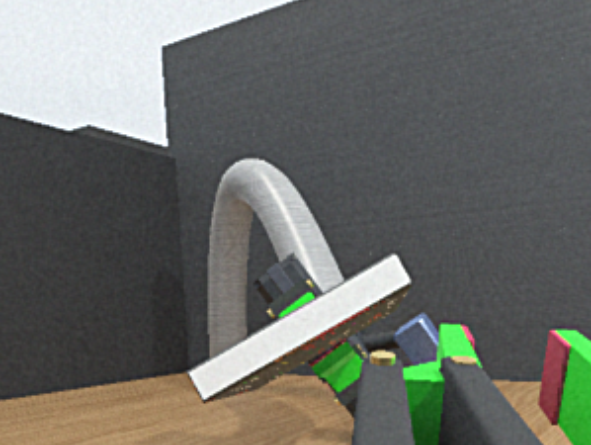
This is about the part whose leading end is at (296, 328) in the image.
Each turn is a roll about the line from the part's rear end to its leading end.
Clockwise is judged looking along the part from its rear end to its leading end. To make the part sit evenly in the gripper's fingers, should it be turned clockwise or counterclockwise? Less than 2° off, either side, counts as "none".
clockwise
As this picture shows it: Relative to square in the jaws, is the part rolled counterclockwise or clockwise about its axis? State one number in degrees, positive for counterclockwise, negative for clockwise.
-8
